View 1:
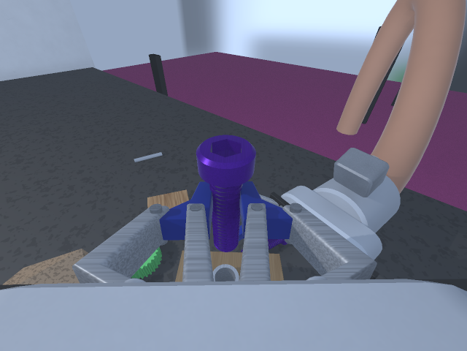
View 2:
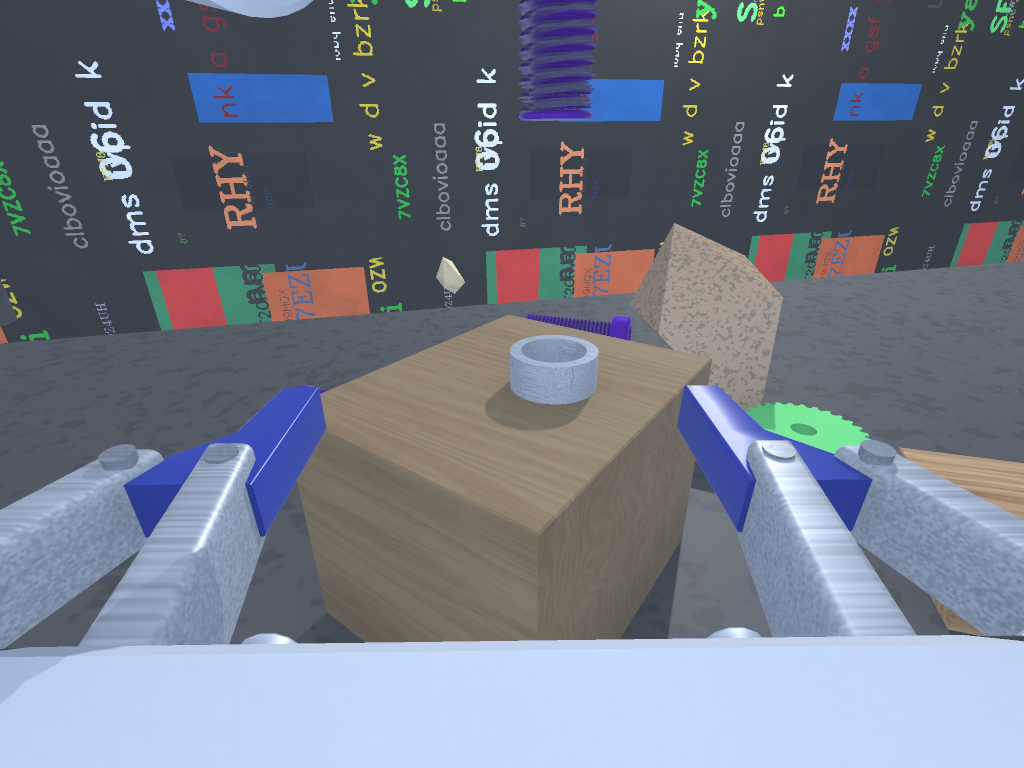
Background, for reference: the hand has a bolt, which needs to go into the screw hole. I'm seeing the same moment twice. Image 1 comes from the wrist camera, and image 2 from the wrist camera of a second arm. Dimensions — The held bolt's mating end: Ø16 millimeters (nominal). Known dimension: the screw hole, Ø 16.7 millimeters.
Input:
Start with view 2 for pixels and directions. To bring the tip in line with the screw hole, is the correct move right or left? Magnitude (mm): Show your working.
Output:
Tip at x=555, y=119, screw hole at x=553, y=349
Gap along the axis ≈ 51.9 mm
Pushed straight in, it lands at x=550, y=350
Its miss has a component of 3.5 px left
Scale that way ≈ 3.97 px/mm
Offset = 3.5 / 3.97 = 0.9 mm
Answer: Right, 0.9 mm
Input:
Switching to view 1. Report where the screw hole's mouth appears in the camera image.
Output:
x=225, y=277
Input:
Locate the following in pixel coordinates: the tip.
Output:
x=226, y=241
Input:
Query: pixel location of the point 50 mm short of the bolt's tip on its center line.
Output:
x=226, y=180
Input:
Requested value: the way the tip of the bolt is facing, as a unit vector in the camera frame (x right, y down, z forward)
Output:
[-0.01, 0.76, 0.65]
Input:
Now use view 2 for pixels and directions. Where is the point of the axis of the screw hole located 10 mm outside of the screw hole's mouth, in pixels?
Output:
x=554, y=311
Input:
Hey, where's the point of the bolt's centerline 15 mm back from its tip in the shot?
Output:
x=557, y=33
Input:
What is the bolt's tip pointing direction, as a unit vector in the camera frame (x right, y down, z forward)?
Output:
[0.01, 0.90, 0.43]
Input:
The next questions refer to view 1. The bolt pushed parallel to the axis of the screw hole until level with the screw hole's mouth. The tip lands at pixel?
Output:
x=226, y=278
